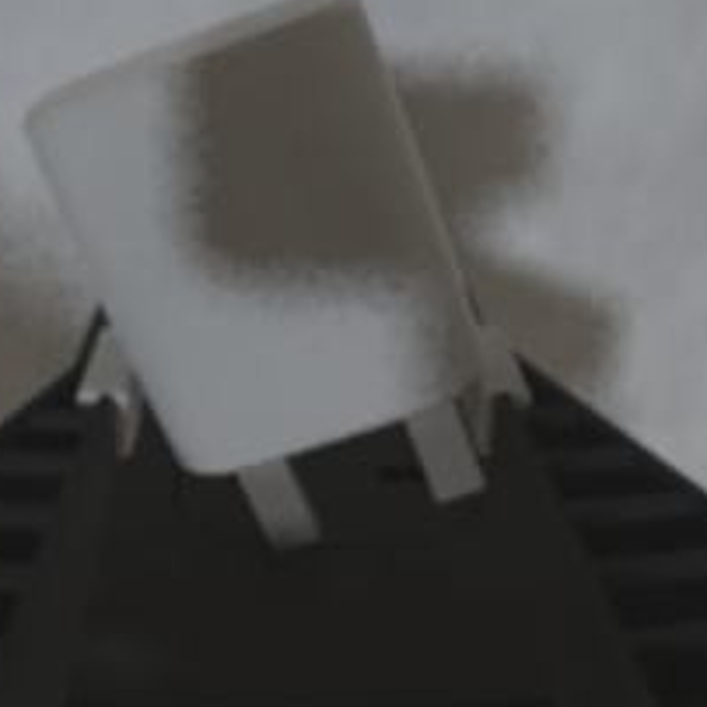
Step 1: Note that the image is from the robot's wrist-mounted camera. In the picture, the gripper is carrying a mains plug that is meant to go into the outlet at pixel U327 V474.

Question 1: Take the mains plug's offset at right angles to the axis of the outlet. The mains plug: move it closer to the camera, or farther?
Farther
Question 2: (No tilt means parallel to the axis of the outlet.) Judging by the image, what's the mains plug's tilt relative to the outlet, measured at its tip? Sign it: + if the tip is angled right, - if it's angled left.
21°
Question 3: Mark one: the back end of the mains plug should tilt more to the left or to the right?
right
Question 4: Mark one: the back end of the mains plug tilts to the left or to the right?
left
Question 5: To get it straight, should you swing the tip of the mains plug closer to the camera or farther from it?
closer
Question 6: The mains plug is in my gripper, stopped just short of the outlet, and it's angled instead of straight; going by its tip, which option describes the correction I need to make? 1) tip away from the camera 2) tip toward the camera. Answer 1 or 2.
2
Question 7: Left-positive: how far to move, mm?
7.4 mm
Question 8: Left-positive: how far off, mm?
-7.4 mm
